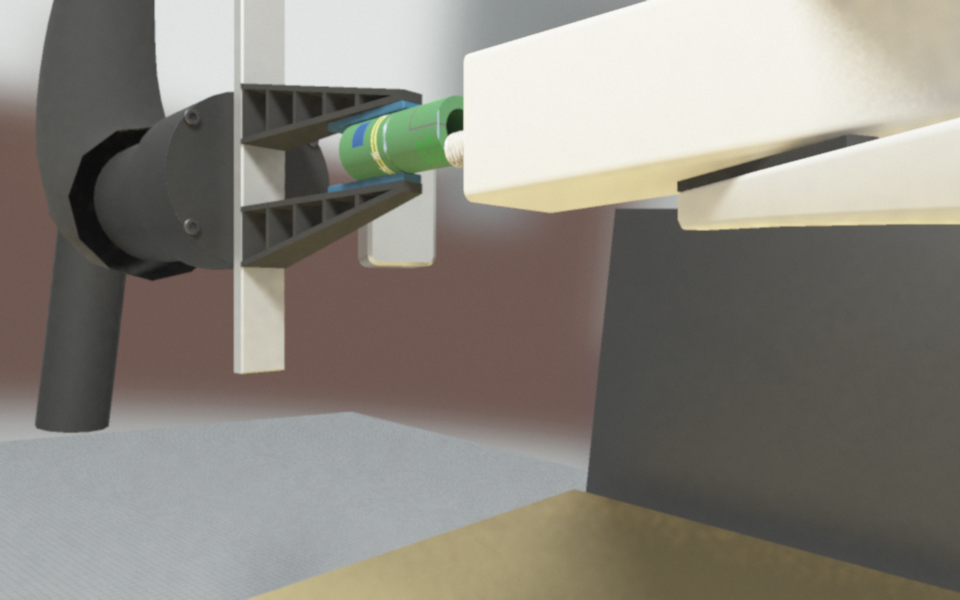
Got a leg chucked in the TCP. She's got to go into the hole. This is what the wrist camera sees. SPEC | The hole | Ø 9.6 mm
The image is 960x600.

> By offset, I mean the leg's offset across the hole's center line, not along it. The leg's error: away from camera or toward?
Toward the camera.
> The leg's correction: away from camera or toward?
Away from the camera.
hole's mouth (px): [461, 129]
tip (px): [456, 150]
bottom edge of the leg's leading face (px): [460, 167]
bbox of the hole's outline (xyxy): [446, 108, 475, 150]
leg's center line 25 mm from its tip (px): [541, 132]
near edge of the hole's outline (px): [446, 132]
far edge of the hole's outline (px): [475, 126]
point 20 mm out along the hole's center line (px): [527, 113]
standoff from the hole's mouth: 0.2 mm
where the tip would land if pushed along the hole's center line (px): [455, 150]
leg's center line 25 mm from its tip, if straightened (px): [541, 132]
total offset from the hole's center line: 5.5 mm
